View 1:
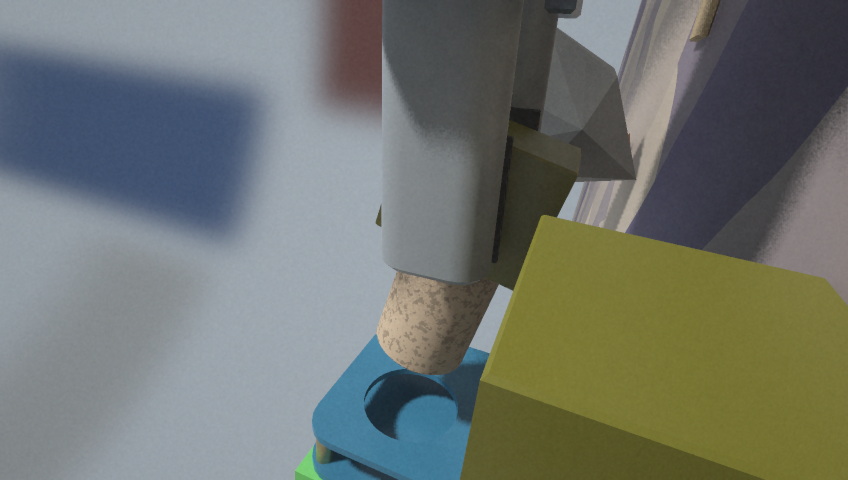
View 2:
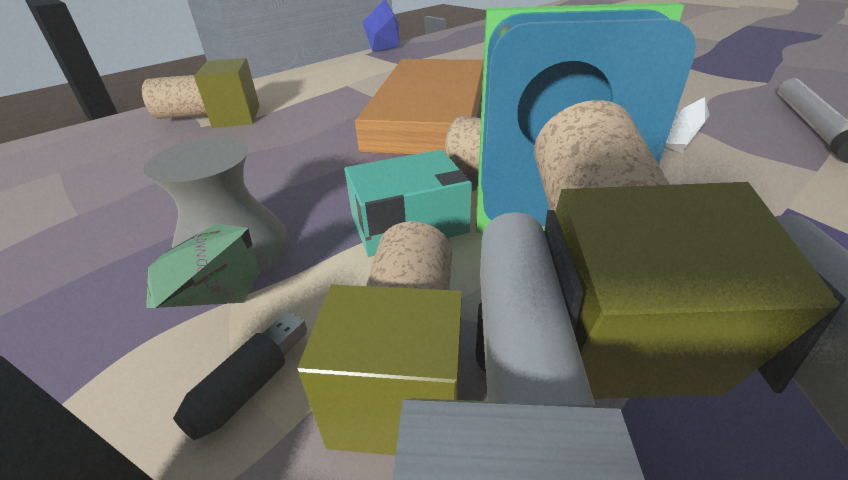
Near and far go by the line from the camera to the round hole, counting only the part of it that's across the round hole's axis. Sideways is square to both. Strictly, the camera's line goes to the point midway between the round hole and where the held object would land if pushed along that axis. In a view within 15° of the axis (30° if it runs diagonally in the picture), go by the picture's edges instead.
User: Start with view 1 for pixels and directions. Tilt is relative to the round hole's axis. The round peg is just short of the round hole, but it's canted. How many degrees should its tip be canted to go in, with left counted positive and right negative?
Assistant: -12°
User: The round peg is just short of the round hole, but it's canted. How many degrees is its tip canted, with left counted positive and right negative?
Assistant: +12°
